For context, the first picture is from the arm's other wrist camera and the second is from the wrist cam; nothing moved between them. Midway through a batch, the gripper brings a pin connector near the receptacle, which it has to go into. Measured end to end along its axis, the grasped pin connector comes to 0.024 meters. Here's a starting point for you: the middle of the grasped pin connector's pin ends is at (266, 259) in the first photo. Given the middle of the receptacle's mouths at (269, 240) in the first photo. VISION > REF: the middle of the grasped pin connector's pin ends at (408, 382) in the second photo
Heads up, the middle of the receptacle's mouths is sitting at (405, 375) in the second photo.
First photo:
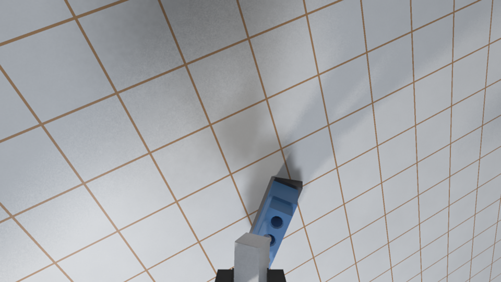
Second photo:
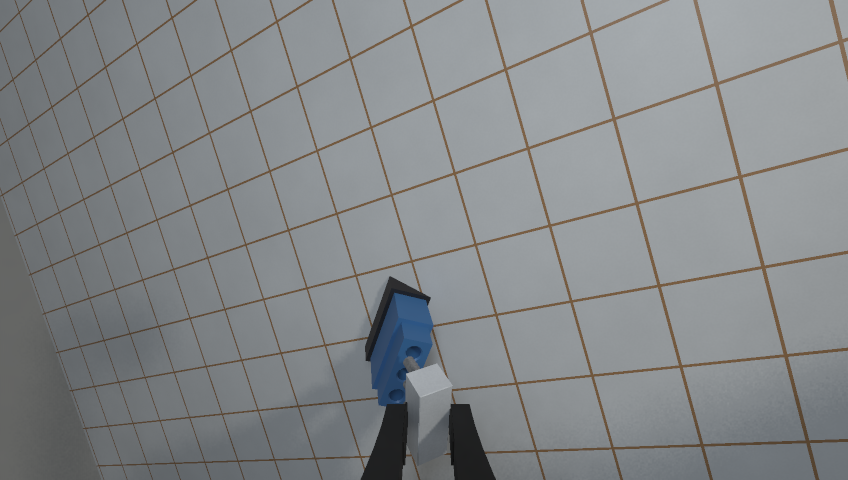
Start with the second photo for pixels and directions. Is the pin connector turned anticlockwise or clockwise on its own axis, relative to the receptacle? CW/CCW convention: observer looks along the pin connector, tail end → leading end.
Anticlockwise
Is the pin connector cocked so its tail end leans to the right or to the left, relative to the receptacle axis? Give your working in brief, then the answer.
Leading end at (408, 382)
20 mm back along its center line: (429, 419)
If it were straight, that would be at (414, 419)
The difference has a component of 15.3 px to the right
At about 2.66 px/mm, that's 15.3 / 2.66 = 5.8 mm
Its tail end leans asin(5.8 / 20) = 17° that way, so its leading end points to the left
Answer: Right
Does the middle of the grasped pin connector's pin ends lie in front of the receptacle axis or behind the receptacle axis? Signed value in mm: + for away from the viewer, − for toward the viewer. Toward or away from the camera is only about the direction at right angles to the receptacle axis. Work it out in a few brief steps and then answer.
The second photo: leading end at (408, 382), receptacle at (405, 375)
The first photo: leading end at (266, 259), receptacle at (269, 240)
Let g be the gap along the axis, d the offset away from the second photo's camera, and s the offset to the right in the second photo
s ≈ 0.8 mm
In the second photo it looks 3.2 mm out along the axis: 0.64 g + 0.77 d = 3.2
In the first photo it looks 10.2 mm out along the axis: 0.5 g - 0.83 d + 0.24 s = 10.2
Solving: g = 11.3 mm, d = -5.2 mm
Answer: -5.2
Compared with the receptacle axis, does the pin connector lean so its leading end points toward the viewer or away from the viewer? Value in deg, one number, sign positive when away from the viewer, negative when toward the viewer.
-7
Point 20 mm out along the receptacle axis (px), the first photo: (264, 260)
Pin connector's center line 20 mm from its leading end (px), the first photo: (249, 278)
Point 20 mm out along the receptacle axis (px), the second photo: (410, 408)
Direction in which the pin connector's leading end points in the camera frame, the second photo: [-0.45, -0.41, 0.79]
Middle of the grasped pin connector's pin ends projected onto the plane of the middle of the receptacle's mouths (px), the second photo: (405, 365)
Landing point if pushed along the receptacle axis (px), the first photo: (268, 248)
